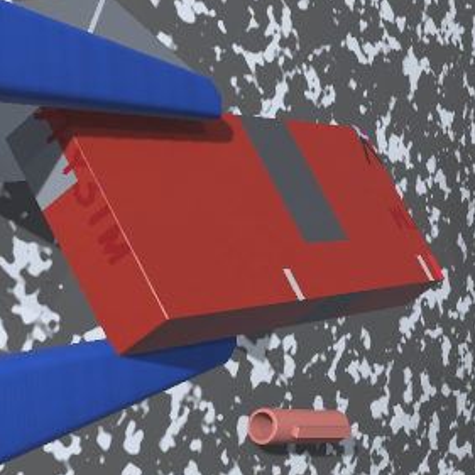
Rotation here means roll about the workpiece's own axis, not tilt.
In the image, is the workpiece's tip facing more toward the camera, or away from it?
Away

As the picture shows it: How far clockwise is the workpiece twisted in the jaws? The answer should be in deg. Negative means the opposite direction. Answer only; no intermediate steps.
-29.5

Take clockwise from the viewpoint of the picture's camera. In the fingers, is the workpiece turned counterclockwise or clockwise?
Counterclockwise

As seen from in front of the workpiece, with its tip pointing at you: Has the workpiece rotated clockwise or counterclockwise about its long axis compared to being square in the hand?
Clockwise
